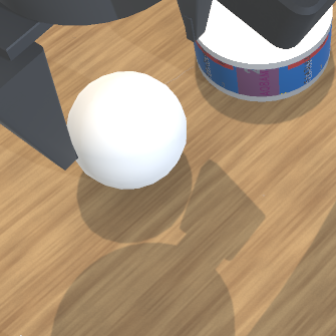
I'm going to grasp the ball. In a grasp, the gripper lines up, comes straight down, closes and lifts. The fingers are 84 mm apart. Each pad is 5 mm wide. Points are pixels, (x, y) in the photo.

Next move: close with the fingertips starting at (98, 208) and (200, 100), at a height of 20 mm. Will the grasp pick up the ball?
Yes
